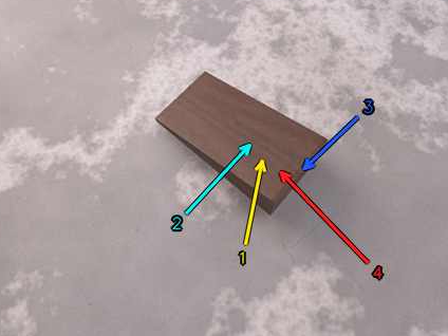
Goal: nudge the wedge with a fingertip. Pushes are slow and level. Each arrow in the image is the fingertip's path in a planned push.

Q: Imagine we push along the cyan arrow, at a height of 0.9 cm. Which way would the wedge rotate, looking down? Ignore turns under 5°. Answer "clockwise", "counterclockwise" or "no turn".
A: no turn
